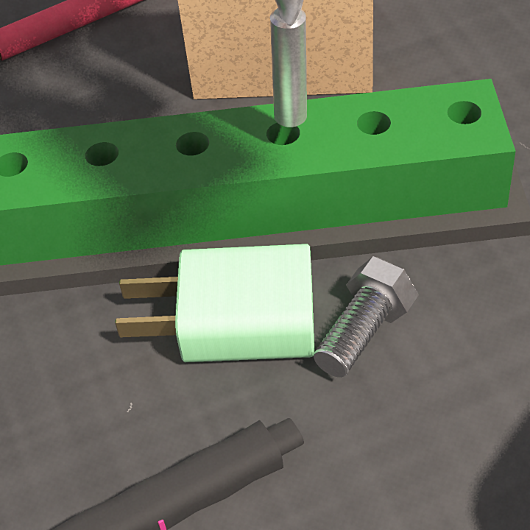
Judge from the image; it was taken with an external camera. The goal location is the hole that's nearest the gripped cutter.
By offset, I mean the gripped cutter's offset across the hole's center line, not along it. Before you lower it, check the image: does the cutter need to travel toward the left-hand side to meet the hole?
Yes
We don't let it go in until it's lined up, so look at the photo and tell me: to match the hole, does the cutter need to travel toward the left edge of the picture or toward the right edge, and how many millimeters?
Toward the left edge, 2.3 mm
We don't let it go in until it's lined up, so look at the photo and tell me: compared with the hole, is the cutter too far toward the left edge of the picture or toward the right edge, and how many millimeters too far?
Toward the right edge, 2.3 mm
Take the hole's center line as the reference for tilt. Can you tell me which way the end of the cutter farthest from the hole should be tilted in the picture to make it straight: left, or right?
Left
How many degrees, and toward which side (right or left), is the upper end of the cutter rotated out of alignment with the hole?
2° to the right
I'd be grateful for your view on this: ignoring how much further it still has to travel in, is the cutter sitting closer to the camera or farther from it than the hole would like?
closer
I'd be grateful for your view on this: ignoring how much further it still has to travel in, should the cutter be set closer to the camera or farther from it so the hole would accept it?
farther
